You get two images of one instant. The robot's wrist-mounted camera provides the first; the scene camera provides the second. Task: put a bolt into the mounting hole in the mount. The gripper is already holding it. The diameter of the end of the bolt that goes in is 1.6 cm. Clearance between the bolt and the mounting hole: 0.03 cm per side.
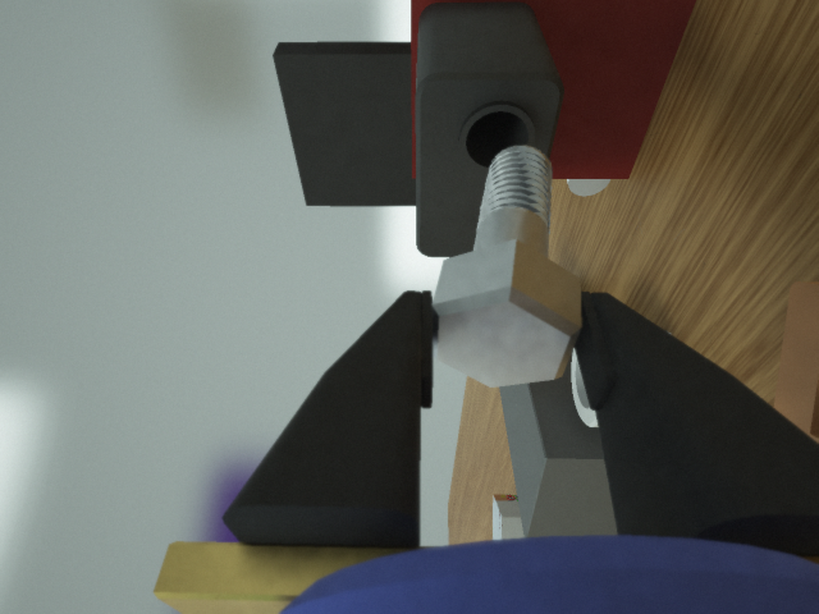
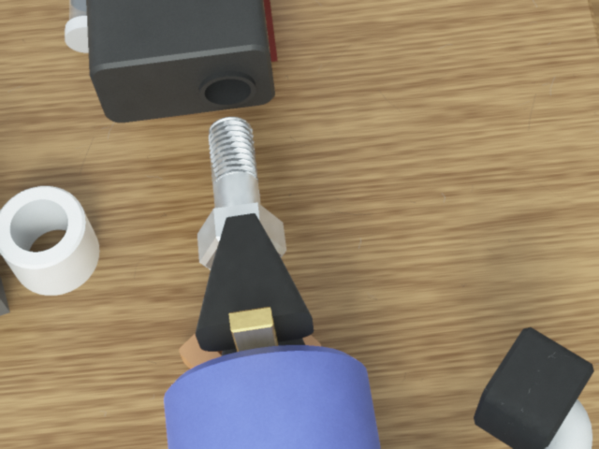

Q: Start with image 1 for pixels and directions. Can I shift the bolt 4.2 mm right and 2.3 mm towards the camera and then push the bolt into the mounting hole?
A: Not yet. That move goes the wrong way. Swing the bolt's tail end 10 degrees right and 4 degrees away from the camera, pivoting on its leading end. Shift the bolt 4.2 mm left and 2.3 mm towards the camera. Then guide it straight in.
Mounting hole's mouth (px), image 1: (497, 141)
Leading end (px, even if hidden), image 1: (520, 171)
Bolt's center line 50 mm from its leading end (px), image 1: (502, 319)
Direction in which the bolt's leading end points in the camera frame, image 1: [0.21, -0.73, 0.65]
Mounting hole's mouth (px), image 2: (227, 92)
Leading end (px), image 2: (230, 130)
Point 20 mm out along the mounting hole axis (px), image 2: (232, 140)
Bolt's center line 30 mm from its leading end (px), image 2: (236, 196)
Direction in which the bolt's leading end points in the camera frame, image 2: [-0.11, -0.79, 0.60]
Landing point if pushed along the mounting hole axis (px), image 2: (226, 99)
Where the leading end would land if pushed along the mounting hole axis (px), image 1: (514, 144)
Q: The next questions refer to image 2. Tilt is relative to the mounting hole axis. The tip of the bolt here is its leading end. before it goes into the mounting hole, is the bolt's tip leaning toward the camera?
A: no
